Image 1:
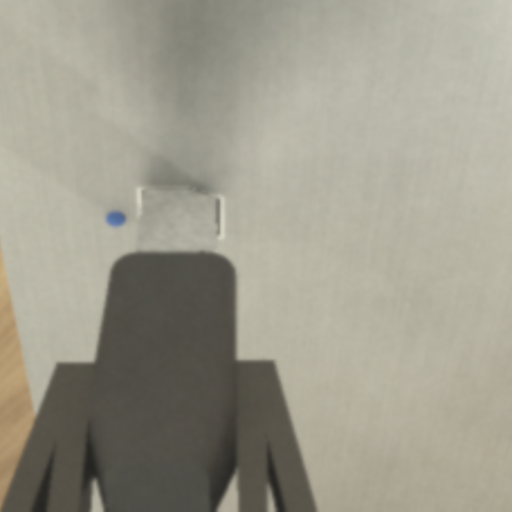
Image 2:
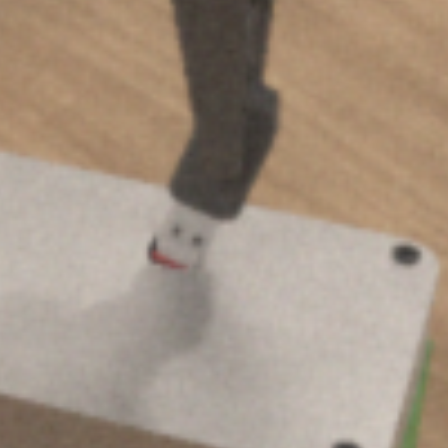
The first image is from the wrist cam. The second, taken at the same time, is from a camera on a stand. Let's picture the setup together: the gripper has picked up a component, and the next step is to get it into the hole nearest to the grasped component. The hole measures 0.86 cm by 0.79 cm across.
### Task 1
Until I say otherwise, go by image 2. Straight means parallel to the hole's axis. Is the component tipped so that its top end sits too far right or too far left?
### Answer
right
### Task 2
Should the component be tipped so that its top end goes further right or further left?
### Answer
left
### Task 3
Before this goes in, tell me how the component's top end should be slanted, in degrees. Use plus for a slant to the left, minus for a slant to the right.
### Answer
+15°
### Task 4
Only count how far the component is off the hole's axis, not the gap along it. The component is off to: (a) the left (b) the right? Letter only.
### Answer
b
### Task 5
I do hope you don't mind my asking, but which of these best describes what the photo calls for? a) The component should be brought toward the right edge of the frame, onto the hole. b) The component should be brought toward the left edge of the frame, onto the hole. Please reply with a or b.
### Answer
b
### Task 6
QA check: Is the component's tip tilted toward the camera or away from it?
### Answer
The tip is tilted 2° away from the camera.
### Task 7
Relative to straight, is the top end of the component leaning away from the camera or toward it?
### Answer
It leans 2 degrees toward the camera.
